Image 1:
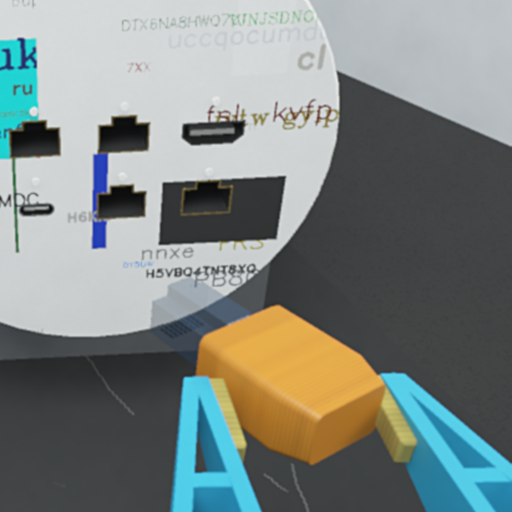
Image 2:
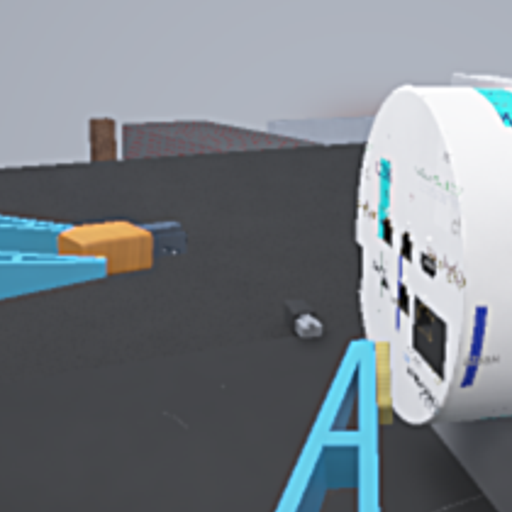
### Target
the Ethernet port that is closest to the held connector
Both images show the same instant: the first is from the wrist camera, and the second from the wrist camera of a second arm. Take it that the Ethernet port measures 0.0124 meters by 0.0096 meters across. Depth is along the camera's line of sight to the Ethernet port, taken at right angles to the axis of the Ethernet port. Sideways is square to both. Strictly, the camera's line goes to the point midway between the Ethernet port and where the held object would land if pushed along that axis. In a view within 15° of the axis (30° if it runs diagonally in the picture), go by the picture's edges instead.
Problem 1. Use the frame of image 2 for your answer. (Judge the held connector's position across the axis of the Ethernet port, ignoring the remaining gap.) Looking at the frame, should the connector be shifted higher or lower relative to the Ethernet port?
Lower
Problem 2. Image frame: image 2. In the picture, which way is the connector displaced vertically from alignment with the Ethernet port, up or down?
Up
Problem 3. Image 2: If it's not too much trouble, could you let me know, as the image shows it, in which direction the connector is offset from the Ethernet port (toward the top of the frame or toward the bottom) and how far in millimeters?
Toward the top of the frame, 5.8 mm
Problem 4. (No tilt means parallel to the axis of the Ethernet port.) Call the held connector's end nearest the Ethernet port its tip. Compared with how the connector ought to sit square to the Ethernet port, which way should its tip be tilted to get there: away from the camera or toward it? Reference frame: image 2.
Toward it
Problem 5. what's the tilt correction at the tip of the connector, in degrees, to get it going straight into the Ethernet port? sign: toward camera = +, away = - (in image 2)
+30.2°
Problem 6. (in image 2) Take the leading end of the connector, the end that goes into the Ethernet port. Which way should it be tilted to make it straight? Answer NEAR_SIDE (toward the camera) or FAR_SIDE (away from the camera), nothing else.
NEAR_SIDE
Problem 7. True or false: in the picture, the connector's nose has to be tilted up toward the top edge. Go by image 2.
False
